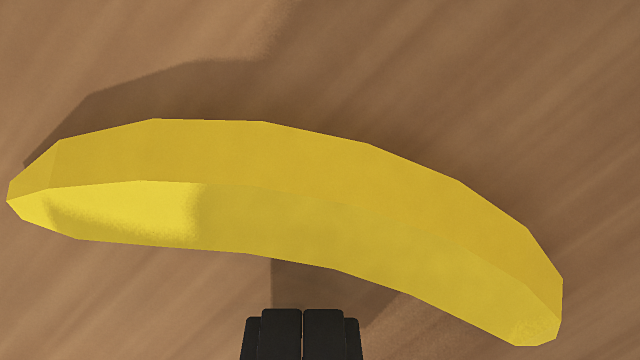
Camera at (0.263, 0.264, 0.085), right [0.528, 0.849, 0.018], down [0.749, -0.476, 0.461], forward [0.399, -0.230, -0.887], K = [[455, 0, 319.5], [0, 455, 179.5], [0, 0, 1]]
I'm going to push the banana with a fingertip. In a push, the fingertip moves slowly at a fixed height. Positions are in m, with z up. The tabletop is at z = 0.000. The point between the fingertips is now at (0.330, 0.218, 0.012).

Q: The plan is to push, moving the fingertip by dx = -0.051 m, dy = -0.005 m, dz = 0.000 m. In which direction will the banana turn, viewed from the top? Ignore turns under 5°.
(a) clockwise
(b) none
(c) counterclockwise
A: a

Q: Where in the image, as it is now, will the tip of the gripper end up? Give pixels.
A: (124, 194)
